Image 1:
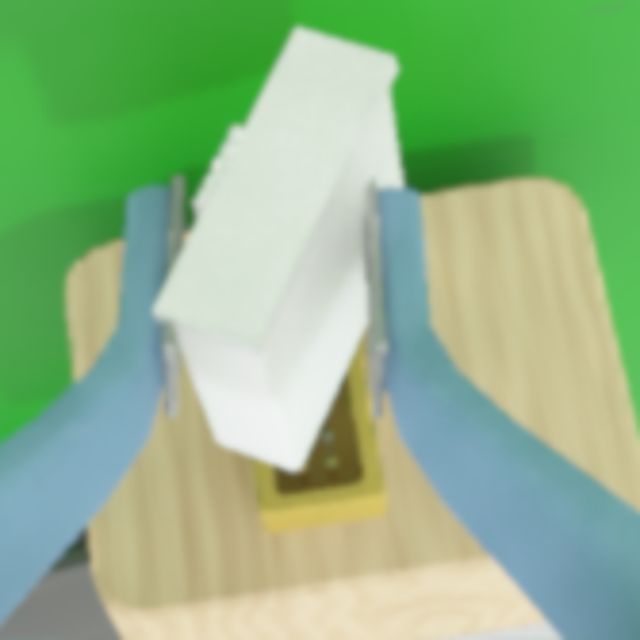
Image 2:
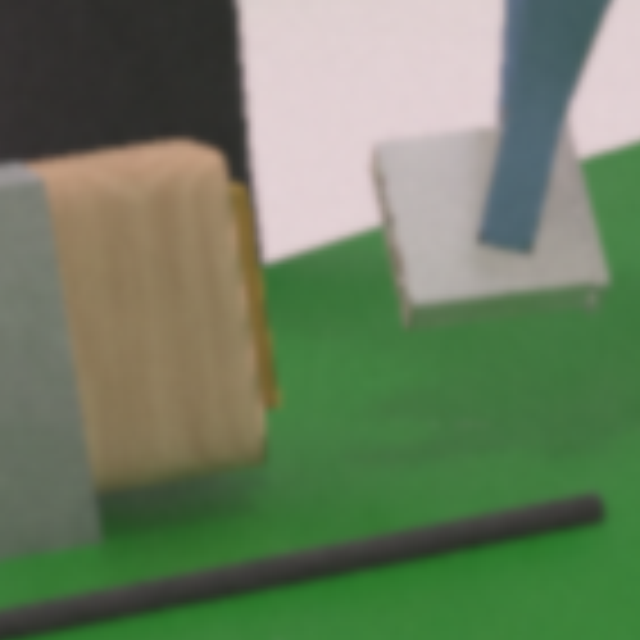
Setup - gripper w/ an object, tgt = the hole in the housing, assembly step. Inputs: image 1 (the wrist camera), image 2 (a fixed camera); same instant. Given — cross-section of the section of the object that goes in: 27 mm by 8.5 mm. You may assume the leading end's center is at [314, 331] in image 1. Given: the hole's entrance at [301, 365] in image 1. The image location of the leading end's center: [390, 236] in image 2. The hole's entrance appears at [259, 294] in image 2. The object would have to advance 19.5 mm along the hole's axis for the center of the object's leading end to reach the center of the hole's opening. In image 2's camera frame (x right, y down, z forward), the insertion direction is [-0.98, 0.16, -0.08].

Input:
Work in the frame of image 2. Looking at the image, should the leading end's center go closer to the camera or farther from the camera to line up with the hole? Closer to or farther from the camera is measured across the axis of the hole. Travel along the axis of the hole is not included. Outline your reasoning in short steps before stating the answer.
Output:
Image 2: leading end at [390, 236], hole at [259, 294]
Image 1: leading end at [314, 331], hole at [301, 365]
Let g be the gap along the axis, d the offset away from image 2's camera, and s the offset downward in image 2
s ≈ -5.3 mm
In image 2 it looks 19.6 mm out along the axis: 1.0 g - 0.1 d = 19.6
In image 1 it looks 1.7 mm across the axis (right is positive): -1.0 d + 0.09 s = 1.7
Solving: g = 19.4 mm, d = -2.2 mm
=> Farther
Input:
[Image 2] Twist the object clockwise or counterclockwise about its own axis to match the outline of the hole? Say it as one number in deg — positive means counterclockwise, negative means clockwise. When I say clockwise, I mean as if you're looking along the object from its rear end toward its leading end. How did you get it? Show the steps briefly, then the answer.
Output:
Across its leading end, its midline runs from [371, 153] to [409, 319]
Matched to the hole, that would run from [379, 141] to [401, 330]
So it's rolled about 32° clockwise
=> 32
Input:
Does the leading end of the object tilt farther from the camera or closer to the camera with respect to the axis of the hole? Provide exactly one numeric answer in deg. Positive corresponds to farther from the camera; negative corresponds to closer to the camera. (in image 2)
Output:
-3
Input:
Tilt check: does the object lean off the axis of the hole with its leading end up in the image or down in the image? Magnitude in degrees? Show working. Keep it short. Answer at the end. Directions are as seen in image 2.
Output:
Leading end at [390, 236]
20 mm back along its center line: [528, 217]
If it were straight, that would be at [528, 213]
The difference has a component of 3.8 px down in the image
At about 7.06 px/mm, that's 3.8 / 7.06 = 0.5 mm
Its rear end leans asin(0.5 / 20) = 1° that way, so its leading end points up in the image
=> Up, 1 degree
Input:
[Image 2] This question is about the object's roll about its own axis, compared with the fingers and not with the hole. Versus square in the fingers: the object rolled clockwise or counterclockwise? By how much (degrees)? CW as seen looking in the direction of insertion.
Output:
Clockwise, 24 degrees
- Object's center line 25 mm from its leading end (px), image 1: [281, 199]
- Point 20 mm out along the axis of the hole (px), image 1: [287, 280]
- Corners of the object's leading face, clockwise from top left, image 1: [329, 200], [411, 226], [298, 472], [213, 441]
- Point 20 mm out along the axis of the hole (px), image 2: [398, 272]
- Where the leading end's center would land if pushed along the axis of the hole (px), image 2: [255, 257]
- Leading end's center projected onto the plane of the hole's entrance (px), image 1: [326, 410]
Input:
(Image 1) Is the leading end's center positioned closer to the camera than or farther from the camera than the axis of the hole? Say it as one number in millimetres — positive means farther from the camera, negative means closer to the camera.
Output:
-5.4
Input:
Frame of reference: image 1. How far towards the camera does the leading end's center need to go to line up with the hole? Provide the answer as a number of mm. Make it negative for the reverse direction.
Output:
-5.4
